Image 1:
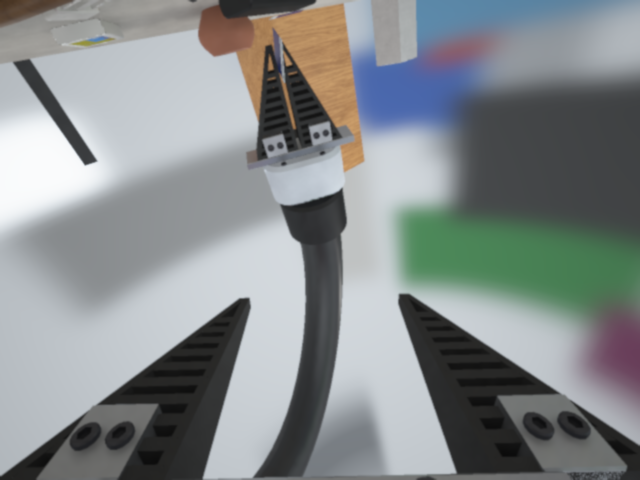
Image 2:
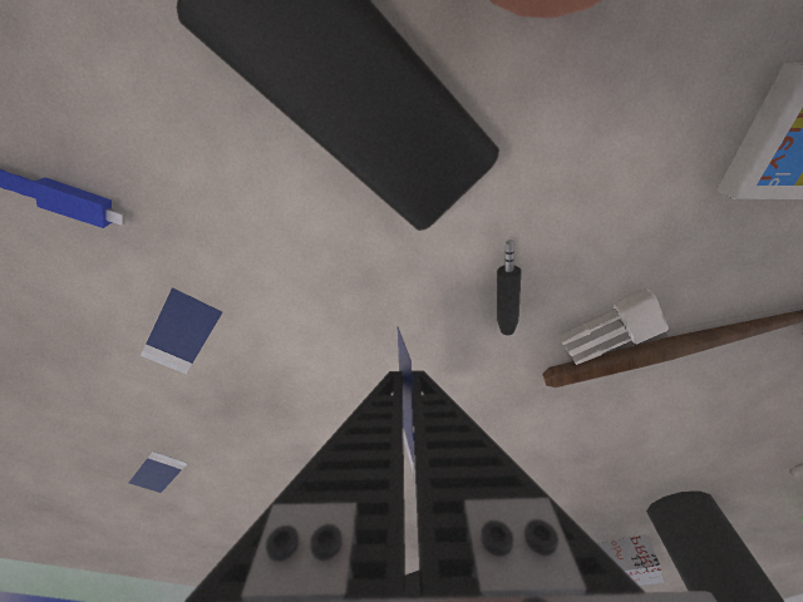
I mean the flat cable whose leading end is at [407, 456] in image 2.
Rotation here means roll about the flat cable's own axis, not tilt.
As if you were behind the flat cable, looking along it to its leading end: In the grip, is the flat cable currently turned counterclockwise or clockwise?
Counterclockwise
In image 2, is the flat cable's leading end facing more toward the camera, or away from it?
Away
